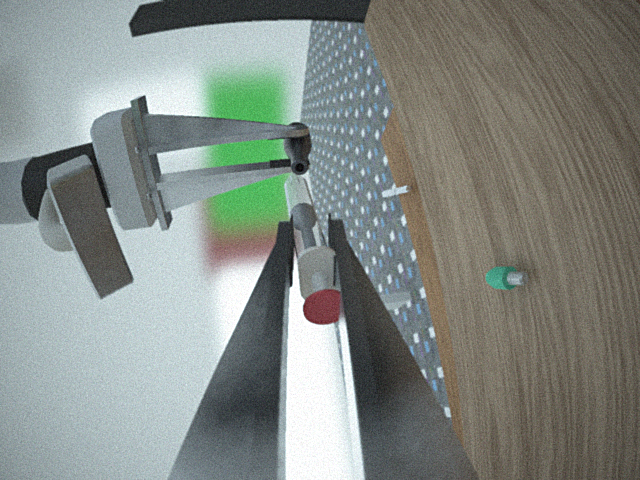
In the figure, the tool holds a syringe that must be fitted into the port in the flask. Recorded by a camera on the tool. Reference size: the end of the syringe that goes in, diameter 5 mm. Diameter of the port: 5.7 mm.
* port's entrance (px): [299, 167]
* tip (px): [293, 176]
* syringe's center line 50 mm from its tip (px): [304, 222]
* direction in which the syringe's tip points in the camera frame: [-0.16, -0.56, 0.81]
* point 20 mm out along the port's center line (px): [301, 181]
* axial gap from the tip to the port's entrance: 8.9 mm
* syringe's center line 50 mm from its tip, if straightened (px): [296, 223]
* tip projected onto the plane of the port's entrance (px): [293, 170]
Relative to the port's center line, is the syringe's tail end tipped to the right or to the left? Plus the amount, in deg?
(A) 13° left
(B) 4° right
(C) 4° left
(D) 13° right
B
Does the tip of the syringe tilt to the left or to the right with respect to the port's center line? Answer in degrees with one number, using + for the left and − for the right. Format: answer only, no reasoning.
+4
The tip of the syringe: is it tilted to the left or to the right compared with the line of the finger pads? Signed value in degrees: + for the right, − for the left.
-7
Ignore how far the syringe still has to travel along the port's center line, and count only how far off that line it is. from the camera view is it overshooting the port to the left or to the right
to the left
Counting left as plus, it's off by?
3.8 mm
